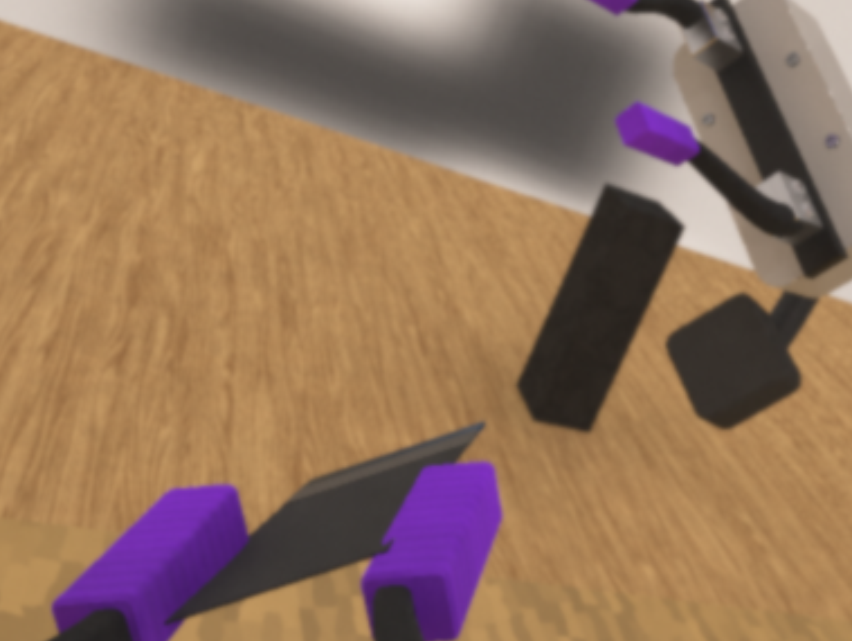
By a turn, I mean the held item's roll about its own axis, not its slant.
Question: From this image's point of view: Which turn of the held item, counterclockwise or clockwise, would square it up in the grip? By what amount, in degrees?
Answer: clockwise, 14°
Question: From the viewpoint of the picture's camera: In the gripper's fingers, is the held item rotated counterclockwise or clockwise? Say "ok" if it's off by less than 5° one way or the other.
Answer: counterclockwise
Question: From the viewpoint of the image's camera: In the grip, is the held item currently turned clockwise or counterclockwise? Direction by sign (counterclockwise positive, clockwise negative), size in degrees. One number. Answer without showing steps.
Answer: 14
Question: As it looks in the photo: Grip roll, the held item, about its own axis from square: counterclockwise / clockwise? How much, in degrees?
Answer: counterclockwise, 14°
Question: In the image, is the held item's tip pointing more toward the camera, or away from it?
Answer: away
